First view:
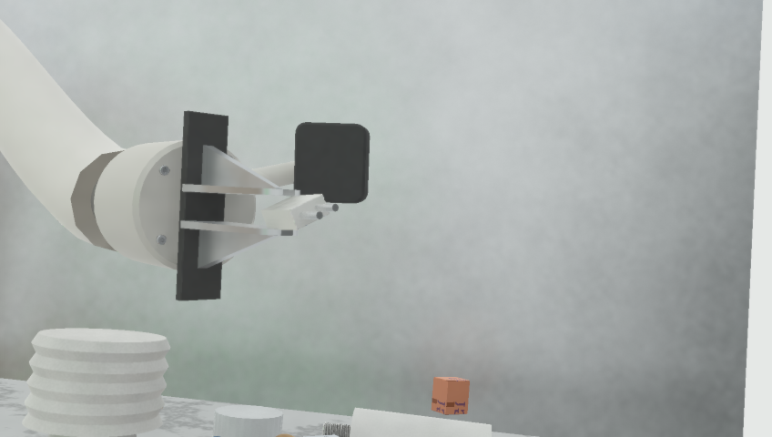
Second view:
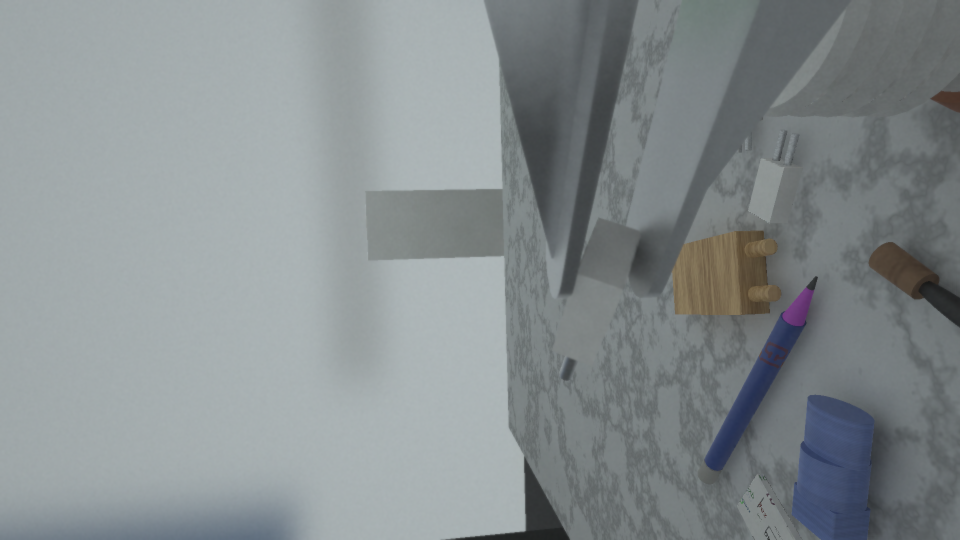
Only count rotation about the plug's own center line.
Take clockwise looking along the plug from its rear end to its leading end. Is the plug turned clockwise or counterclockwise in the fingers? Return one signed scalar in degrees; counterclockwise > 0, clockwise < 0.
-24
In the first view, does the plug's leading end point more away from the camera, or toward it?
toward
